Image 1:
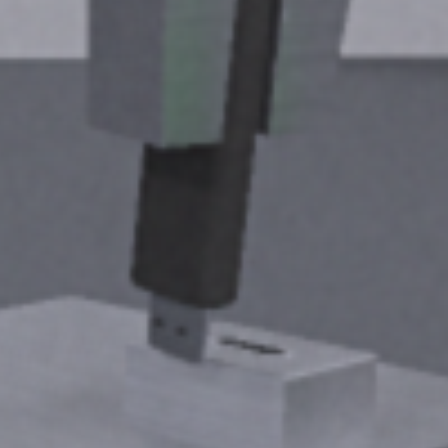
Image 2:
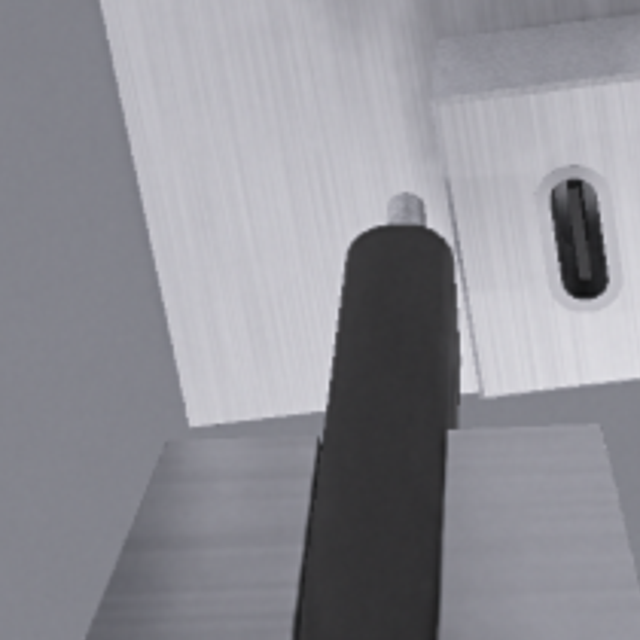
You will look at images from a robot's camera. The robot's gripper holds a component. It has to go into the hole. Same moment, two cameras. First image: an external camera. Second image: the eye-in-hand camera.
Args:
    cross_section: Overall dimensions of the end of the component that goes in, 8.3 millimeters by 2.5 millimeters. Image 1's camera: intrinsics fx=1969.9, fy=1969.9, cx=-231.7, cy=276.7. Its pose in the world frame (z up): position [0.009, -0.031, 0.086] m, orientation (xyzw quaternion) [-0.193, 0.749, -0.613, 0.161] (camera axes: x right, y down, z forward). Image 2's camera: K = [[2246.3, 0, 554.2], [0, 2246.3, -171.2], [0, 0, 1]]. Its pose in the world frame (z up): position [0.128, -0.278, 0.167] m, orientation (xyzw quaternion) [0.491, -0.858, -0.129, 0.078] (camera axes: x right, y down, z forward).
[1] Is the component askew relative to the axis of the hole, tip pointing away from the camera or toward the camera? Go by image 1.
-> away
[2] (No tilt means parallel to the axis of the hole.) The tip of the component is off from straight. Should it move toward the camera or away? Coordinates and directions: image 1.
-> toward
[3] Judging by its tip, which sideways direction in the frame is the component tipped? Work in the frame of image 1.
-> Left
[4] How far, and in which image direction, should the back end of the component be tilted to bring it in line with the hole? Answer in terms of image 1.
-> 3.9° to the left
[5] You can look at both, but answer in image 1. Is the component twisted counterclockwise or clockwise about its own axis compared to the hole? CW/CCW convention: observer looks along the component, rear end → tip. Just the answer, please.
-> clockwise
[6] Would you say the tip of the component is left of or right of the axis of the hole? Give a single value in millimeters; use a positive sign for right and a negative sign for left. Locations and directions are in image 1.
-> -8.0
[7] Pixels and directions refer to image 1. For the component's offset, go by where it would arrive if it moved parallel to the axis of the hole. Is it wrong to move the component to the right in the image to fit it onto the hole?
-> No
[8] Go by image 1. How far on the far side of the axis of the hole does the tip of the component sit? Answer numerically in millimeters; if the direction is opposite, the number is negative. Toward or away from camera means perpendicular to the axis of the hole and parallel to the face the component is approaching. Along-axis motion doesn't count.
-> -7.7
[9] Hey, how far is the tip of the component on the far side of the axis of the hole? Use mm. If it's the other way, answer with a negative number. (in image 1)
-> -7.7
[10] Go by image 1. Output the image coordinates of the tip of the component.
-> (175, 354)
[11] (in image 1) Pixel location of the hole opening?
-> (250, 346)
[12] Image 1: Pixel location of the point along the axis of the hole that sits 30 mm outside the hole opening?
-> (261, 79)
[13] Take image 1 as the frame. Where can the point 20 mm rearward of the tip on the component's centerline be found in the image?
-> (194, 176)
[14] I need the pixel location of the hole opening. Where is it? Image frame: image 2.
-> (579, 239)
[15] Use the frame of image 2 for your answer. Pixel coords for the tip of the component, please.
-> (409, 245)
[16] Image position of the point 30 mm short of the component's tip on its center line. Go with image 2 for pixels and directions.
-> (383, 559)
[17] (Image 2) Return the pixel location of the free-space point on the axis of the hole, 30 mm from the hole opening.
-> (589, 508)
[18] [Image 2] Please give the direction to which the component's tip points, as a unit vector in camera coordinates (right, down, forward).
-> [-0.01, -0.38, 0.92]
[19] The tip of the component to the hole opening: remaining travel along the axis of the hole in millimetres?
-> 0.5 mm
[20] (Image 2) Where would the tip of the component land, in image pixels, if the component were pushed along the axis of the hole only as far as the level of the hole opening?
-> (409, 241)
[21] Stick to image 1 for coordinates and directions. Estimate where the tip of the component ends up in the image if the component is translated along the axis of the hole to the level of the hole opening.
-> (175, 359)
